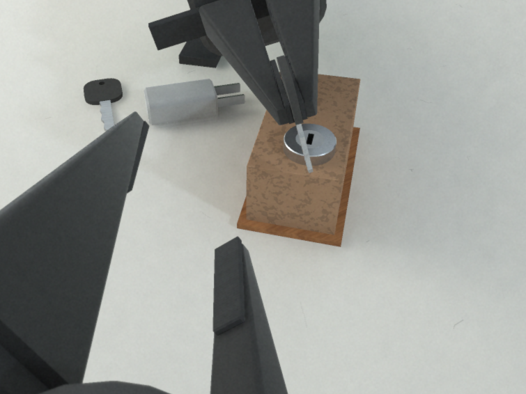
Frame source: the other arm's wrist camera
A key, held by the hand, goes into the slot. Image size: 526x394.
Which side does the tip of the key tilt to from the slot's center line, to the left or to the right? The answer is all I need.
right
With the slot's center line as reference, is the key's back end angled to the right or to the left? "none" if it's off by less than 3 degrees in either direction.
left
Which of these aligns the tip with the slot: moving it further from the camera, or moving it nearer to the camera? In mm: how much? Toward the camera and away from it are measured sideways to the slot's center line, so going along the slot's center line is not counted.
26.8 mm further
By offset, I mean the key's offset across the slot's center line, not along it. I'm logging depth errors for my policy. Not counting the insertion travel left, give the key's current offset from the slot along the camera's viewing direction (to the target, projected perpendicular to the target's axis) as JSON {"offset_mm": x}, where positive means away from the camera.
{"offset_mm": -26.8}
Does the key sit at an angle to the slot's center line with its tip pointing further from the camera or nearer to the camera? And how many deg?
0 degrees
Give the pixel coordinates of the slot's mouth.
(310, 139)
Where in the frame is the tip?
(310, 170)
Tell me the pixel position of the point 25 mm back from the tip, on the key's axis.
(299, 126)
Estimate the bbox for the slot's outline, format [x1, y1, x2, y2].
[305, 133, 314, 144]
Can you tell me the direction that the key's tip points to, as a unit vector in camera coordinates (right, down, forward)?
[0.29, 0.74, 0.60]
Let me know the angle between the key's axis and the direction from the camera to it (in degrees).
50
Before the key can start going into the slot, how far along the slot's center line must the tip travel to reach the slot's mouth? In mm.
3.7 mm
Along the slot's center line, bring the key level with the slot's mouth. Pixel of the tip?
(309, 177)
